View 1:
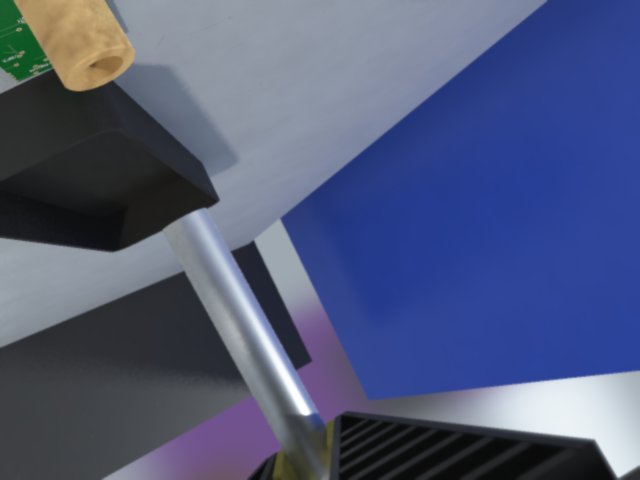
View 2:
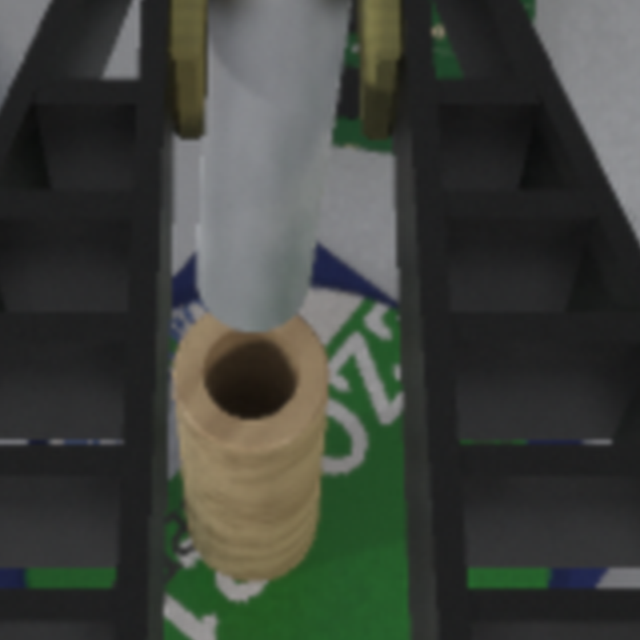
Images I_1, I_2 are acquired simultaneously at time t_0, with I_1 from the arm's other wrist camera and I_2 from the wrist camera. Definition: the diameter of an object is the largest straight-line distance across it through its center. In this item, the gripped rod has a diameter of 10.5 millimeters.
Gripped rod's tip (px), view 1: (184, 219)
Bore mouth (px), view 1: (101, 70)
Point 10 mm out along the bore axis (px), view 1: (124, 108)
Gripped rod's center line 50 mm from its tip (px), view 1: (295, 421)
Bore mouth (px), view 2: (251, 372)
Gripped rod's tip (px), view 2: (253, 278)
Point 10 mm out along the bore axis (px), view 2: (250, 340)
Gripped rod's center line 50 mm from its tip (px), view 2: (276, 17)
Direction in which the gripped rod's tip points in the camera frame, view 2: [-0.04, 0.56, 0.83]
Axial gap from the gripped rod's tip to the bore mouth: 38.9 mm
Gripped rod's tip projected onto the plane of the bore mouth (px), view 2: (254, 413)
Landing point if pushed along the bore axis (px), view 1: (92, 65)

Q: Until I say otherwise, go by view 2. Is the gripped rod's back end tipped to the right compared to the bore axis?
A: Yes

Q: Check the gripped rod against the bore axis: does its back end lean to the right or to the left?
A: Right

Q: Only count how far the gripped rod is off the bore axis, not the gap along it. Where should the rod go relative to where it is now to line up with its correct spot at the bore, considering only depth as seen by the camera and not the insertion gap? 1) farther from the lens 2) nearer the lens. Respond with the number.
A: 1

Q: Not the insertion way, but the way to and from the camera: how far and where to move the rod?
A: 4.6 mm farther from the camera
